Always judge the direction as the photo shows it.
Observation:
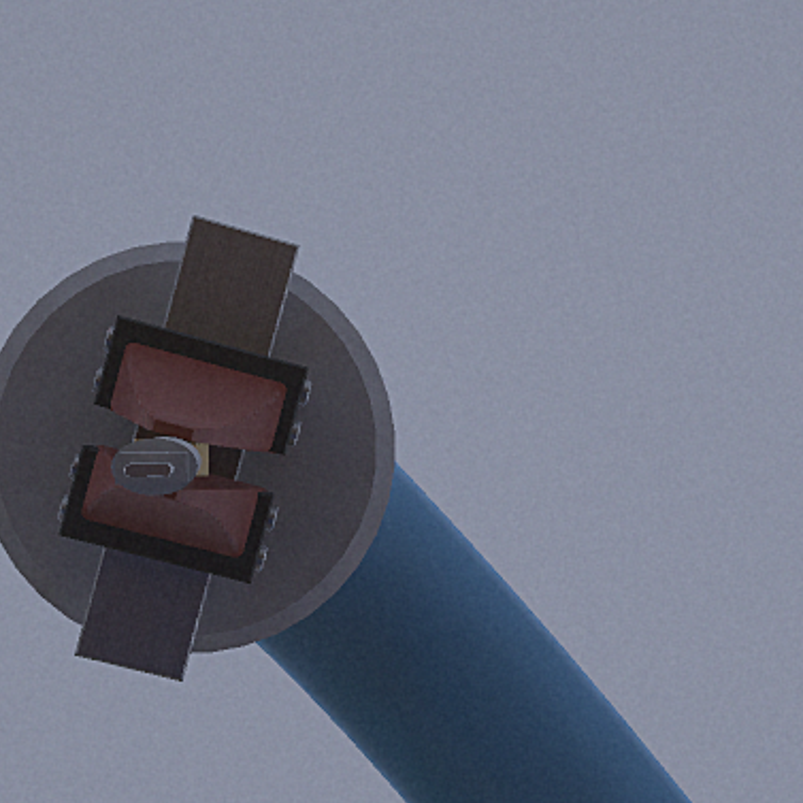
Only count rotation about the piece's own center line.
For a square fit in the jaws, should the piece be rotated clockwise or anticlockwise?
Clockwise
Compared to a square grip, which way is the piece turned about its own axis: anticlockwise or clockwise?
Anticlockwise
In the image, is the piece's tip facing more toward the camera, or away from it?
Toward
